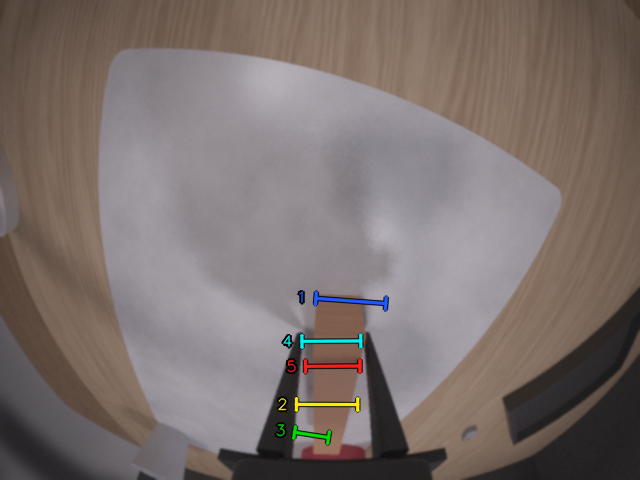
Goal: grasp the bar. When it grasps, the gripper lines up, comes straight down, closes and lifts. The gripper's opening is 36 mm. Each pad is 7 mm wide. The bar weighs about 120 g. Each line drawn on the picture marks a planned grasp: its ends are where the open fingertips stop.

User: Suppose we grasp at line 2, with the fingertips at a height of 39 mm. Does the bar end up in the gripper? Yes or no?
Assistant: No

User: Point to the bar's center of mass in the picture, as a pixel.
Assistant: (330, 399)
